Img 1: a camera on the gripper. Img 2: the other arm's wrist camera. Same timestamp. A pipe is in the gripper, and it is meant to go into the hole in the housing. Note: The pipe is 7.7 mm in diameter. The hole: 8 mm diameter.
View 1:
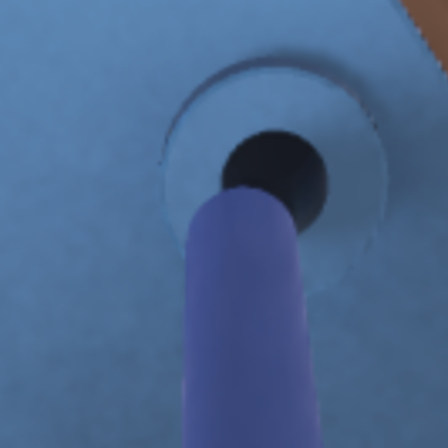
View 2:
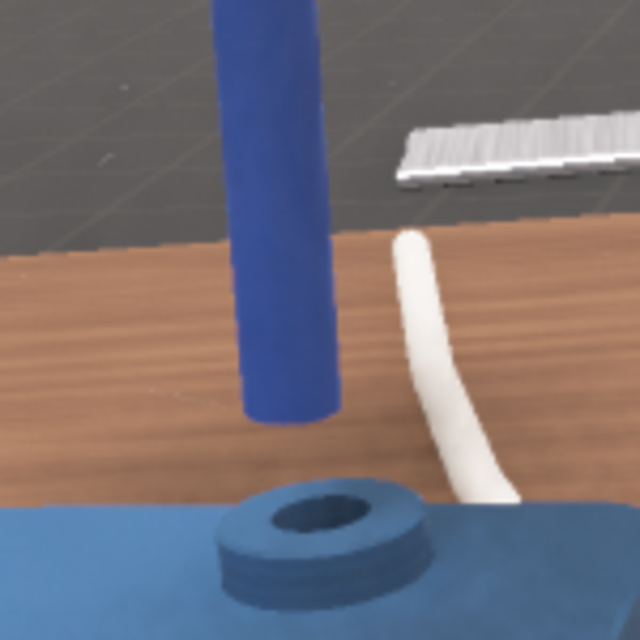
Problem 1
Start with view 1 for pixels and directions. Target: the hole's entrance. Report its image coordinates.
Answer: [274, 185]

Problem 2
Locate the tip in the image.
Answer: [241, 243]

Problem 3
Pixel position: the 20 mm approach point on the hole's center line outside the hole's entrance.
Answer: [282, 255]

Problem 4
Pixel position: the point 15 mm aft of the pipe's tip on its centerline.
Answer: [245, 325]

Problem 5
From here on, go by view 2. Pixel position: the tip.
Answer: [292, 406]

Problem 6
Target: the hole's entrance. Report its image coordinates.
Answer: [320, 513]

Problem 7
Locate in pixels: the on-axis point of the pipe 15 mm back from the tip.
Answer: [279, 223]

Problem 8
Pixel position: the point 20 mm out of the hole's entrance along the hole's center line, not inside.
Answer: [289, 275]

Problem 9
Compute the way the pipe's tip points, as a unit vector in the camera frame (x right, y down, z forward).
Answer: [0.00, 0.93, 0.37]

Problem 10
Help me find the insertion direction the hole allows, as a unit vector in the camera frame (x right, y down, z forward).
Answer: [0.07, 0.95, 0.32]

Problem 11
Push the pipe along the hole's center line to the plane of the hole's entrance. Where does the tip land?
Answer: [308, 527]

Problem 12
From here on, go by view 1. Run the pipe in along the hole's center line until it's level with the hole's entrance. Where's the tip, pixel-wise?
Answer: [239, 207]

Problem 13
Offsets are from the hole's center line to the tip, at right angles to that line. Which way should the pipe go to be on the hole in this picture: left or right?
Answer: right

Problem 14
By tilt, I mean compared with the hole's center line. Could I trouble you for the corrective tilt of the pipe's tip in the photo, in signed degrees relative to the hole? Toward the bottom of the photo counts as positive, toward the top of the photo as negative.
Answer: +5°

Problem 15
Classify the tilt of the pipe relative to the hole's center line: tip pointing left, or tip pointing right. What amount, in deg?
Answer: 0°

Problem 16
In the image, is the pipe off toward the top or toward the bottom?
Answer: Bottom

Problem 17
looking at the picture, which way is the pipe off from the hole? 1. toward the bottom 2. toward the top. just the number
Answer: 1
